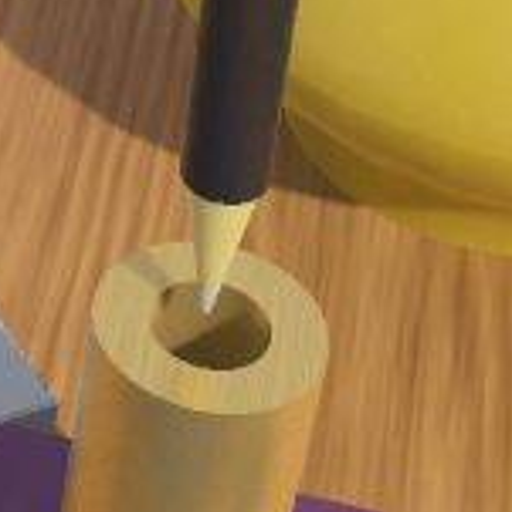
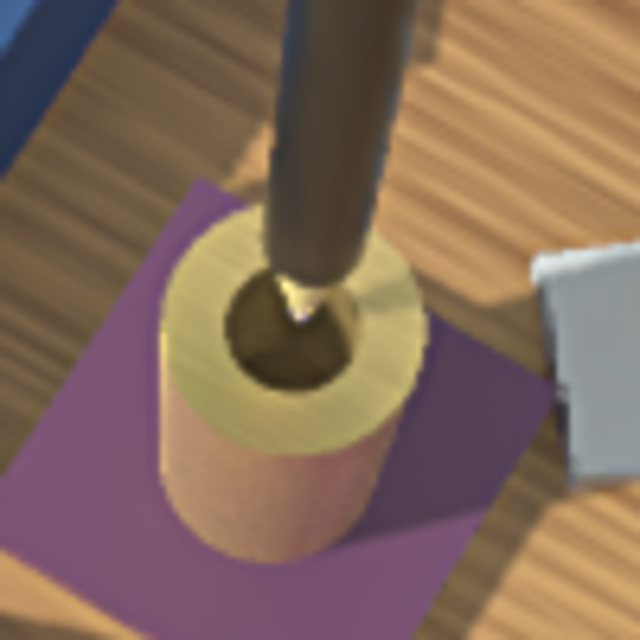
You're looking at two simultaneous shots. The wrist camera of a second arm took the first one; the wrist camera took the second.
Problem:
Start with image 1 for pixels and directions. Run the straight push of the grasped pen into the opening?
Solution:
Yes. It's lined up and straight, so guide it straight in.
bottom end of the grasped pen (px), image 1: (205, 309)
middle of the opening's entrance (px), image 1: (210, 324)
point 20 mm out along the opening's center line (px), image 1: (233, 201)
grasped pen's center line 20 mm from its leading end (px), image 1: (222, 187)
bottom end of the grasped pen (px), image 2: (300, 316)
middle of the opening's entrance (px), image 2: (293, 327)
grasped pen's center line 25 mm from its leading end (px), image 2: (315, 226)
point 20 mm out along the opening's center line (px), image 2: (304, 266)
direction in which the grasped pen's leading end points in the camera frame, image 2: [0.01, 0.22, 0.98]
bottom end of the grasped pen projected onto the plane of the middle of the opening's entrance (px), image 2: (299, 322)
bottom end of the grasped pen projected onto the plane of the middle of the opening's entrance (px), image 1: (203, 321)
